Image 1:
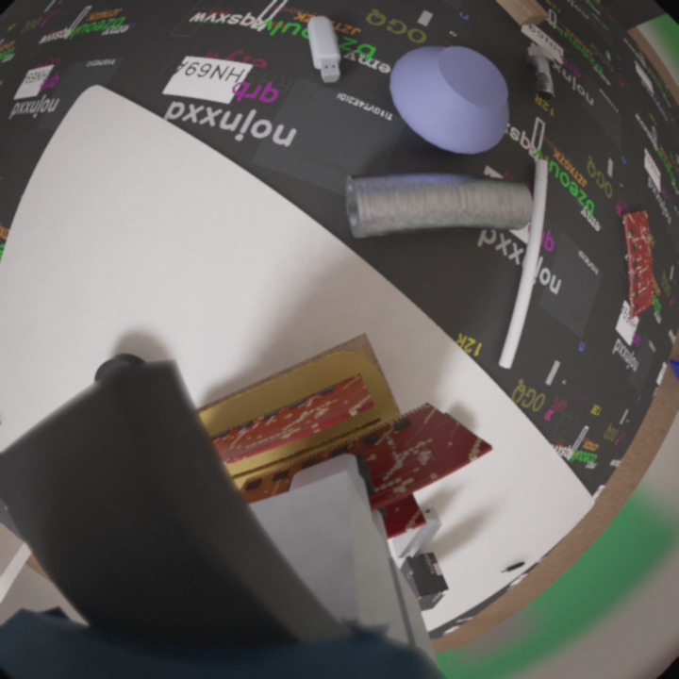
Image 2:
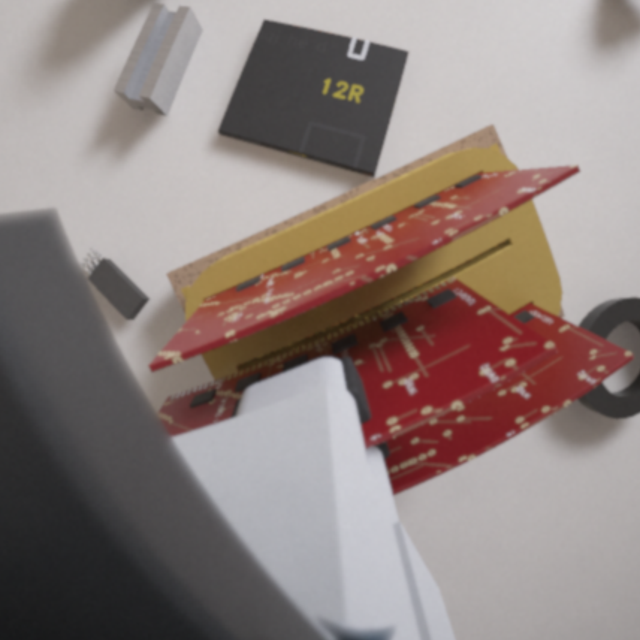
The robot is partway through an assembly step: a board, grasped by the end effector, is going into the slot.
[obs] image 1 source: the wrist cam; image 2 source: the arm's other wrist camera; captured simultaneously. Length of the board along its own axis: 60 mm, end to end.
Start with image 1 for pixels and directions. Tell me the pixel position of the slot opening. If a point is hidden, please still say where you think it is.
(291, 456)
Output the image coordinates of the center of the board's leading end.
(335, 446)
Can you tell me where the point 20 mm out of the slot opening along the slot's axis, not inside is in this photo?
(284, 474)
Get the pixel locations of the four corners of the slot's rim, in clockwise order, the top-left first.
(218, 480), (375, 419), (376, 423), (220, 483)
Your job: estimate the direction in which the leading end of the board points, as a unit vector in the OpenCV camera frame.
[0.00, 0.00, 1.00]
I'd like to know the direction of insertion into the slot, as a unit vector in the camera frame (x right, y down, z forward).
[0.01, -0.02, 1.00]
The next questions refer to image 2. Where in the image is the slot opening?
(378, 309)
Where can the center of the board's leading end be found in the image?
(307, 346)
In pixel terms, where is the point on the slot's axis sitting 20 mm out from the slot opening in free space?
(390, 328)
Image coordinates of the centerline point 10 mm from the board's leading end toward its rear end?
(307, 359)
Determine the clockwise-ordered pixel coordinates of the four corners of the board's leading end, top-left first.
(174, 394), (446, 279), (448, 284), (176, 398)
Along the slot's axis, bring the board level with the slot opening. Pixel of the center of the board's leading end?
(307, 338)
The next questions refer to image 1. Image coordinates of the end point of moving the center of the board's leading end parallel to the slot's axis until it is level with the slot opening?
(335, 441)
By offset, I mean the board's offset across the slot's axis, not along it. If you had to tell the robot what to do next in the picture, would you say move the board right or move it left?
I'd say move it left.
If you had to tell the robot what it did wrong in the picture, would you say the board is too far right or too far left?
I'd say it's too far right.
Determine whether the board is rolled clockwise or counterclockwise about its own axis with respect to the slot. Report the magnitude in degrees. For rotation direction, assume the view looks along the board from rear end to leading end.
0 degrees
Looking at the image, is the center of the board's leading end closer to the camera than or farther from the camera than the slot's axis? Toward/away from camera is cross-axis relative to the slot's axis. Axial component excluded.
closer
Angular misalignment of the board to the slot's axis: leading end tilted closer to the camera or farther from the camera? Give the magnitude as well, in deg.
farther, 1 degree
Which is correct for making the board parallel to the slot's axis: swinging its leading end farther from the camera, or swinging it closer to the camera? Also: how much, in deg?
closer, 1 degree
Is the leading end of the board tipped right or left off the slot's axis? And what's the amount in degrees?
0 degrees
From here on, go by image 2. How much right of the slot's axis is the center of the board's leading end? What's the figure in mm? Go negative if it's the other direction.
-23.3
